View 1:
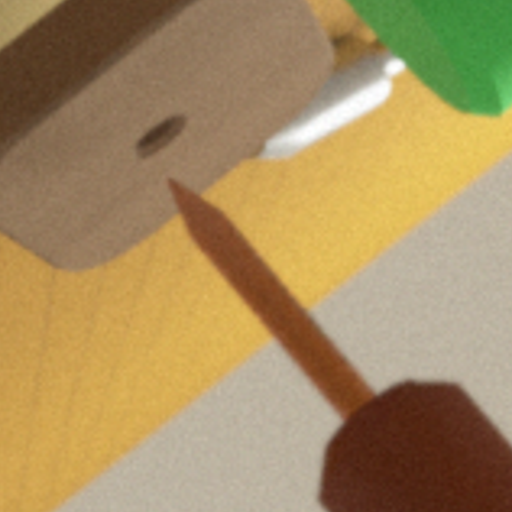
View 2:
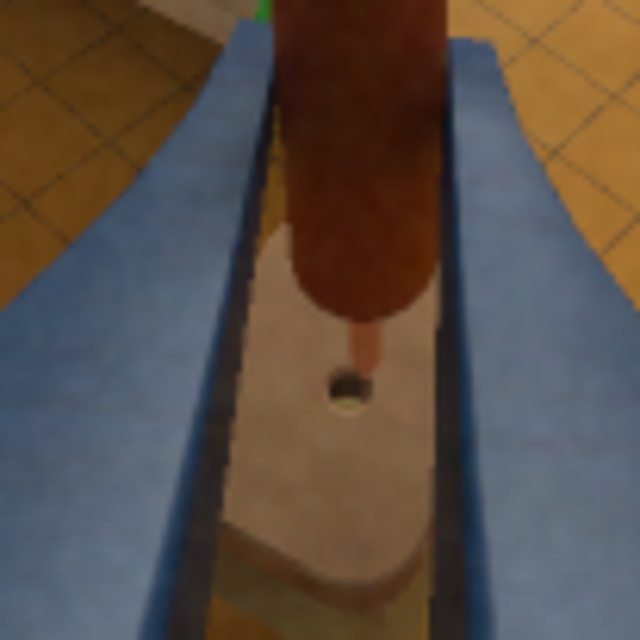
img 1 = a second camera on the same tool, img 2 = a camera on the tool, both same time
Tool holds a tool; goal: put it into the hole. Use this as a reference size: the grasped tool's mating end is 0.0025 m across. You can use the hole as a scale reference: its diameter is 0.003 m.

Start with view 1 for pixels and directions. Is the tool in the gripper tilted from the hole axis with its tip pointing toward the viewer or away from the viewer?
away

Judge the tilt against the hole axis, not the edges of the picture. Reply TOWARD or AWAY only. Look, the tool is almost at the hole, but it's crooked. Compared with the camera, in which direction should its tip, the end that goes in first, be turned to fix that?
TOWARD
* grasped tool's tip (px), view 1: (169, 179)
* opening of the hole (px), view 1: (159, 137)
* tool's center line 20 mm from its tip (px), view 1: (379, 430)
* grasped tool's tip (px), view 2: (366, 375)
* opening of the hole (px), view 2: (348, 389)
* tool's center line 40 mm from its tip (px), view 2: (360, 109)
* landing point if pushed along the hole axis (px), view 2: (365, 388)
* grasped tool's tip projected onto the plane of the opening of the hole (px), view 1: (146, 152)
